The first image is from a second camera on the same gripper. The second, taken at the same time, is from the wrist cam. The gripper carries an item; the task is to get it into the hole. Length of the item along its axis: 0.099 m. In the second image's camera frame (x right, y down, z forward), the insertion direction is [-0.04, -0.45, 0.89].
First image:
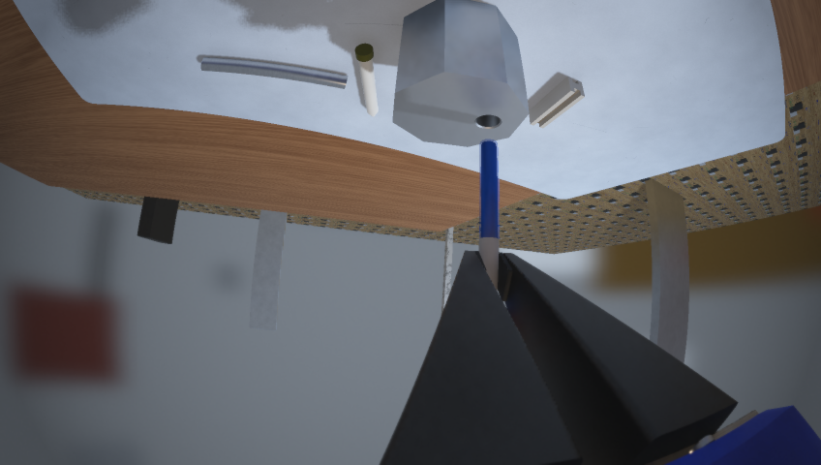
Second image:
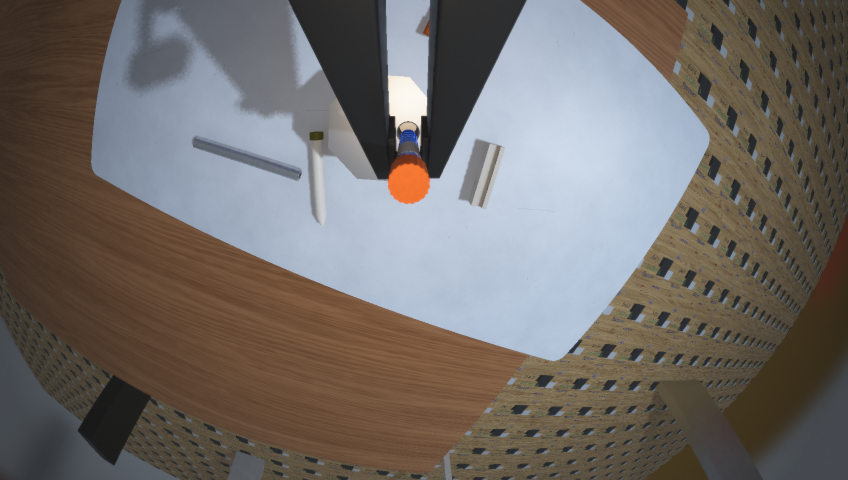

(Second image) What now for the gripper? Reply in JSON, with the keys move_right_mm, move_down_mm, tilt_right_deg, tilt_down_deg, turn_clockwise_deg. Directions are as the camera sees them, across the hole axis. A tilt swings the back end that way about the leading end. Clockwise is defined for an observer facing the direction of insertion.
{"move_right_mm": 0.0, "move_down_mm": -1.2, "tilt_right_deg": 0, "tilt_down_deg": 0, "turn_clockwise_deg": 0}
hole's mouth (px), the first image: (488, 122)
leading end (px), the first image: (488, 142)
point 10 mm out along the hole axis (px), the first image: (488, 138)
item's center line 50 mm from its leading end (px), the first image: (489, 241)
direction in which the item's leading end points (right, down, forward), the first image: [0.07, -0.98, 0.17]
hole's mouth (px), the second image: (408, 132)
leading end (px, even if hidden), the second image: (408, 137)
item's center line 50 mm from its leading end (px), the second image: (408, 152)
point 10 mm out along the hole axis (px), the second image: (408, 134)
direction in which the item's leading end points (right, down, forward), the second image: [-0.04, -0.45, 0.89]
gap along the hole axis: 11.7 mm
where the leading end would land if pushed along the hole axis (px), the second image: (408, 134)
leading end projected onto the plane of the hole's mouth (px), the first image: (487, 123)
